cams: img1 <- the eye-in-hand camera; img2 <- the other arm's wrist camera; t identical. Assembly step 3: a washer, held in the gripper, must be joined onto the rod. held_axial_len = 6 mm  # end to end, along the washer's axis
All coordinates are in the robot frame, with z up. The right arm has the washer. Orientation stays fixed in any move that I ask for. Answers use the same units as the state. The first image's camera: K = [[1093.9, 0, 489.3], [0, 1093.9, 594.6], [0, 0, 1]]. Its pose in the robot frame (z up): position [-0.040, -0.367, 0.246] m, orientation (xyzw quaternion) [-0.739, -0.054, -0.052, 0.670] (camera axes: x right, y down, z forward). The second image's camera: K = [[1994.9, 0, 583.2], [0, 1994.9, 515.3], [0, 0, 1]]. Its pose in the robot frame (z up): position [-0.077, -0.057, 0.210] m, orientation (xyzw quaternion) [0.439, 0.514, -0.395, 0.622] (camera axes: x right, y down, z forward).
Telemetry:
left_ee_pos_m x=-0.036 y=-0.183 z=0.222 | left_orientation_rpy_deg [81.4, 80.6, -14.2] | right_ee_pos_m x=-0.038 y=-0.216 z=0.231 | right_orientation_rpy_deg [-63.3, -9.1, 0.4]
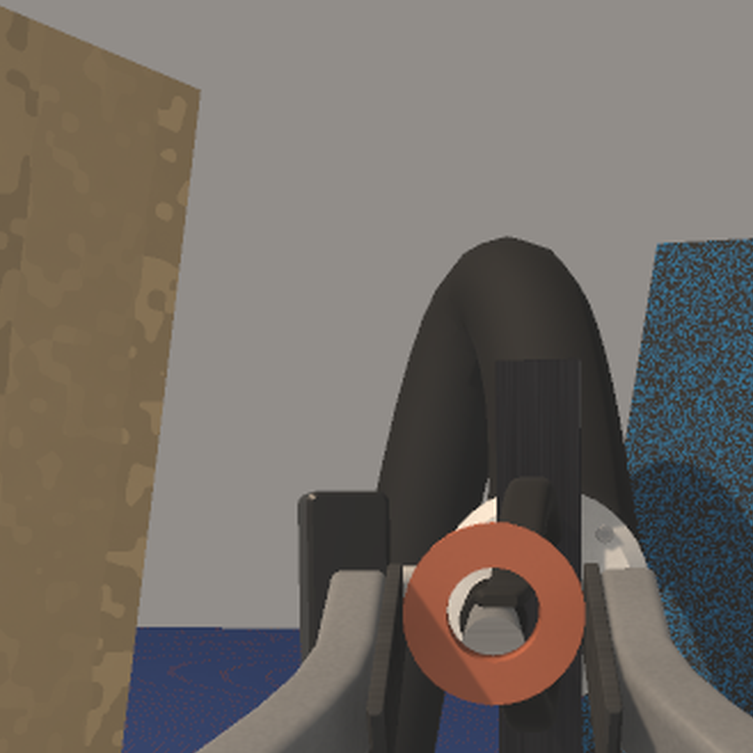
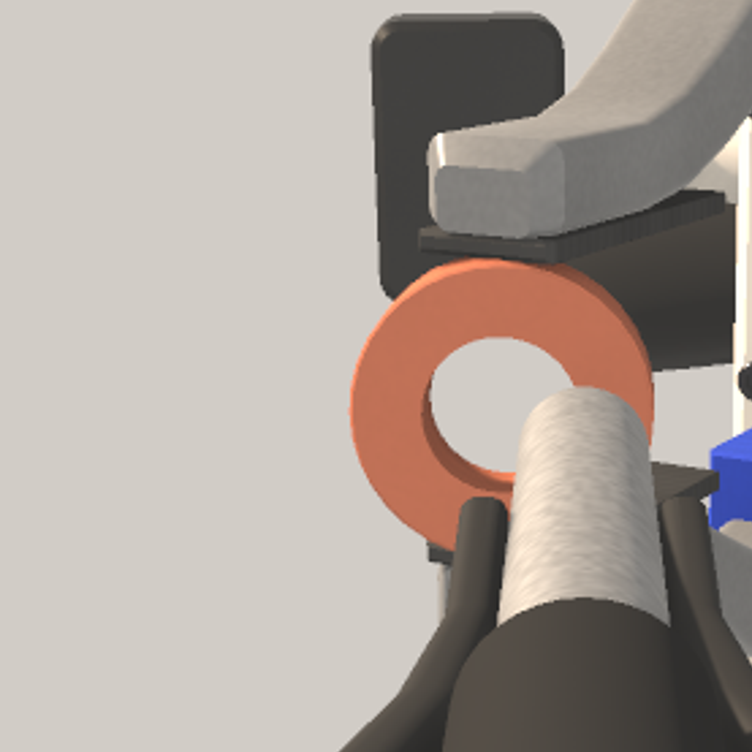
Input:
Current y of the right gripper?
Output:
-0.216

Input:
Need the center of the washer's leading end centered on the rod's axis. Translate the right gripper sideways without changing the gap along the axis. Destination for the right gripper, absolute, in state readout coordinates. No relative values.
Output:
x=-0.037 y=-0.216 z=0.224

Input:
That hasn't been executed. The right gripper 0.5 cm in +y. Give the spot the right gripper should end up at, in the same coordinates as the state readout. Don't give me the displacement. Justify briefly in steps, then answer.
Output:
Now at x=-0.038 y=-0.216 z=0.231
Move by x=0.000 y=0.005 z=0.000
x: -0.038 + 0.000 = -0.038
y: -0.216 + 0.005 = -0.211
z: 0.231 + 0.000 = 0.231
=> x=-0.038 y=-0.211 z=0.231

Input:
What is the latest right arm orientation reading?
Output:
[-63.3, -9.1, 0.4]
